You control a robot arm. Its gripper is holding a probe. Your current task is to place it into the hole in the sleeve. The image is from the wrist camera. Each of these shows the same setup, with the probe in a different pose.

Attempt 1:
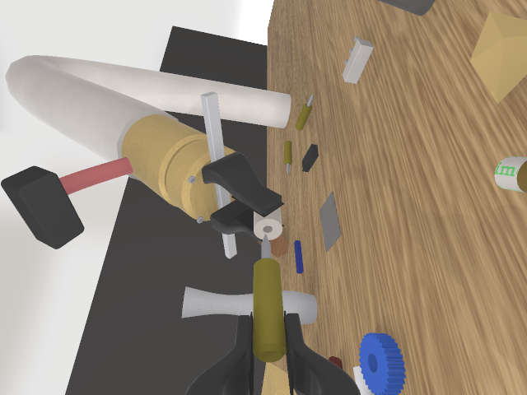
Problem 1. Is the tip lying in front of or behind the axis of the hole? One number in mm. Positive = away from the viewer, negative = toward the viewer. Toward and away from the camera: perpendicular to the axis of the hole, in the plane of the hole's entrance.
-2
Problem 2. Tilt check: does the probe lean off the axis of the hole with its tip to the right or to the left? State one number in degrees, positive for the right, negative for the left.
0.4
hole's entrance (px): (268,229)

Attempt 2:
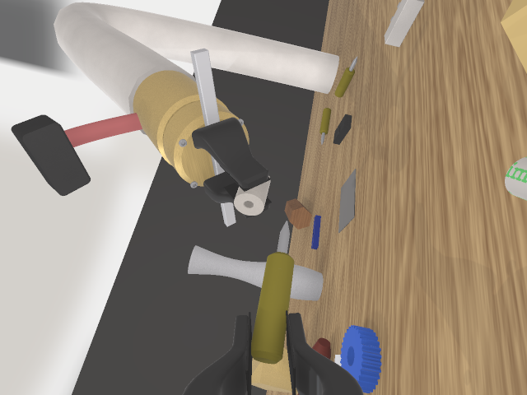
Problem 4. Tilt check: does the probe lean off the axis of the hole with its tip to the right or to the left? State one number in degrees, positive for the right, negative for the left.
-1.1
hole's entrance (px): (248,204)

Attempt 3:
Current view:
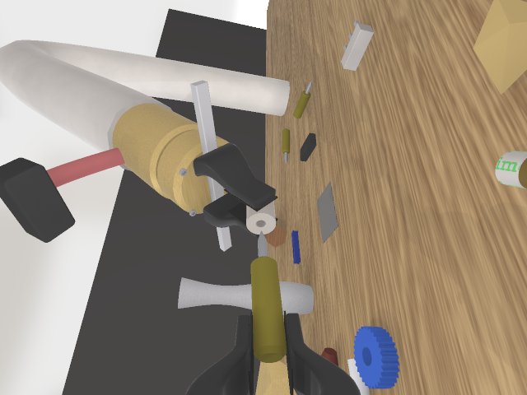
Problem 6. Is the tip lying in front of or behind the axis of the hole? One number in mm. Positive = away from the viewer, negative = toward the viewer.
0
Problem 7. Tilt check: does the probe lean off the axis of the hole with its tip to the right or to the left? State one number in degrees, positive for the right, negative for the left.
-1.9
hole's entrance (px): (261,224)

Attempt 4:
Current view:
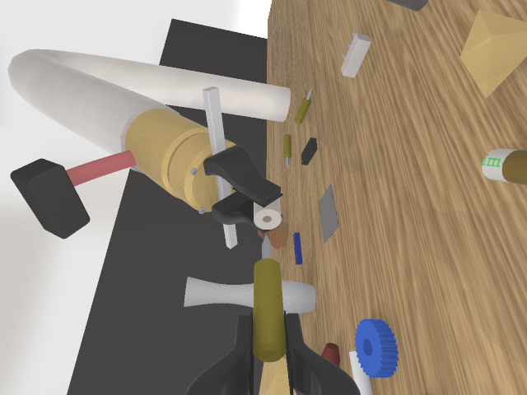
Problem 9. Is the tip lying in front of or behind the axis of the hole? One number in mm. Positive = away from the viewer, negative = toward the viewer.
-2
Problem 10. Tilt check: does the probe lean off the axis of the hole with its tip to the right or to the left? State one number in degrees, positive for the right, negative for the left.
0.8
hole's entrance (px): (267,219)

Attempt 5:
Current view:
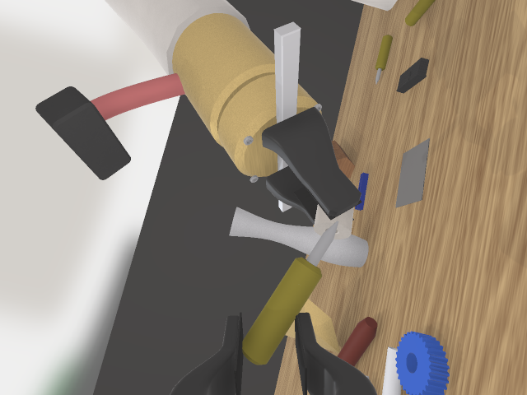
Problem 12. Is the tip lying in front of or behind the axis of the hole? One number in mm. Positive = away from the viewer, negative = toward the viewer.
-12
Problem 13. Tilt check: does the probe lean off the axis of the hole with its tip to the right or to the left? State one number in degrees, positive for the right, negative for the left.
23.8
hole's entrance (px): (332,231)

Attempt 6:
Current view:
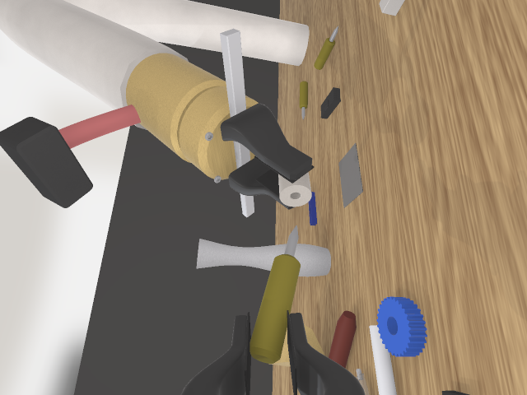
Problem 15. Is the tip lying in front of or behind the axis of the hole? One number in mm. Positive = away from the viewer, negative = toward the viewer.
12
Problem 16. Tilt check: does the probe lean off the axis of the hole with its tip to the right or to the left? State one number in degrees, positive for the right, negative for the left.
15.6
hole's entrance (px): (295,196)
